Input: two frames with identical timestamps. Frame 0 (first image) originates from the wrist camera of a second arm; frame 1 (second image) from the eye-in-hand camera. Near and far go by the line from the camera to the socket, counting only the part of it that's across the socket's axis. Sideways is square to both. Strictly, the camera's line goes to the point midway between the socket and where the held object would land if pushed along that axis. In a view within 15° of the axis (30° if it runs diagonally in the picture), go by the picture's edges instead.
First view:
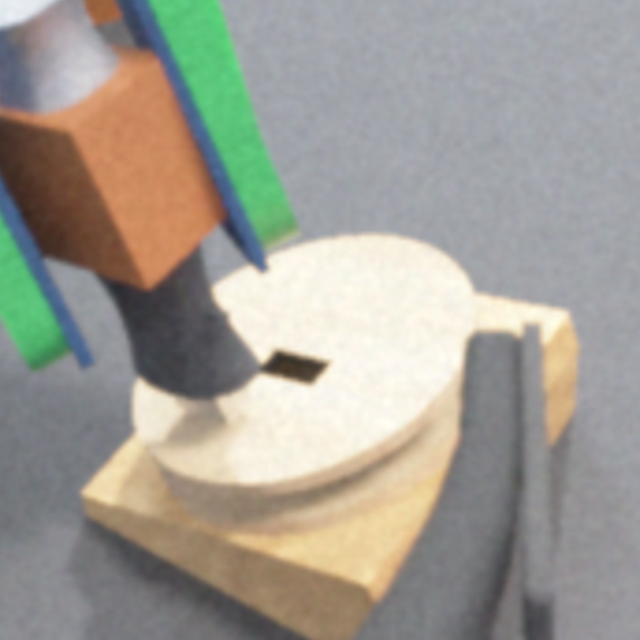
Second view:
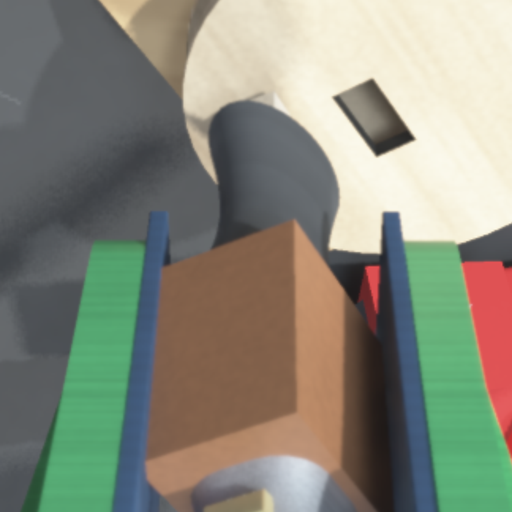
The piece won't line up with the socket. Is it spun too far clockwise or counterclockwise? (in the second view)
It's spun 4° too far clockwise.

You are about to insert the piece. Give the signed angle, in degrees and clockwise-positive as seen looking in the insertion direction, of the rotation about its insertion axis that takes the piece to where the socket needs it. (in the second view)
-4°

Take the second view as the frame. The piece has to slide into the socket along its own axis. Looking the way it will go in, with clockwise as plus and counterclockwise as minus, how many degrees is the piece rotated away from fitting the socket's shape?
+4°

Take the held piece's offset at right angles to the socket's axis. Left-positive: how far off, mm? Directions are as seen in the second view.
10 mm

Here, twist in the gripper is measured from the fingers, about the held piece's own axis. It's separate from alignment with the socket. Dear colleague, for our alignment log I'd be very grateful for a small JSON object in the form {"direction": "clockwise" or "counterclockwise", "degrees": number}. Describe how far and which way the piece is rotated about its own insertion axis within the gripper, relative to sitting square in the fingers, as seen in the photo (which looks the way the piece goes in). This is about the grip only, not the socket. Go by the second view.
{"direction": "counterclockwise", "degrees": 27}

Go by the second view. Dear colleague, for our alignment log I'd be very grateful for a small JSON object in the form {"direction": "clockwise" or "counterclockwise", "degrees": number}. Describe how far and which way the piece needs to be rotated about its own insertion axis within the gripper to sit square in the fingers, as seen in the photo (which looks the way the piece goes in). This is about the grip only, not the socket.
{"direction": "clockwise", "degrees": 27}
